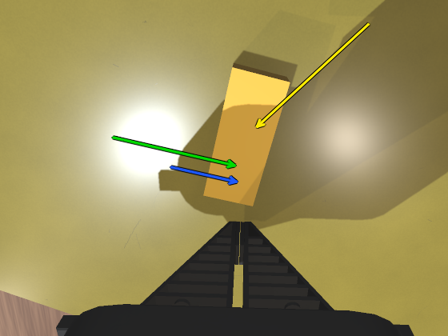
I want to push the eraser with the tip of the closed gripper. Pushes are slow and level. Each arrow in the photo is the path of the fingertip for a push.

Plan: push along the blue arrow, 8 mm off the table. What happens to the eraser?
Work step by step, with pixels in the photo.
The push goes from (171, 167) to (236, 181).
In the photo, it goes mostly right.
The center of mass is at (243, 138).
The push's line passes below the center of mass.
Pushing right, below the center of mass, turns it counterclockwise.
Answer: It slides, and turns counterclockwise by about 30° (seen from above).
